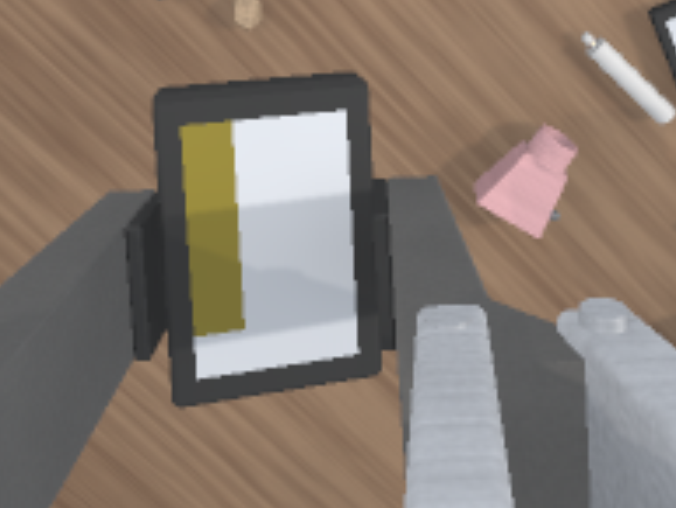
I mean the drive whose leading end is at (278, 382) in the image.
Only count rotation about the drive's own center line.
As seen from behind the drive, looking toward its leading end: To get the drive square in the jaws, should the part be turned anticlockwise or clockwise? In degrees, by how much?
clockwise, 13 degrees
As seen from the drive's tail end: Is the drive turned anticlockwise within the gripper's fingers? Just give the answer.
yes
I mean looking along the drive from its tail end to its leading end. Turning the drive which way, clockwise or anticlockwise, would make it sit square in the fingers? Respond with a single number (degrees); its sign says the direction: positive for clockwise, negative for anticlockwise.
13
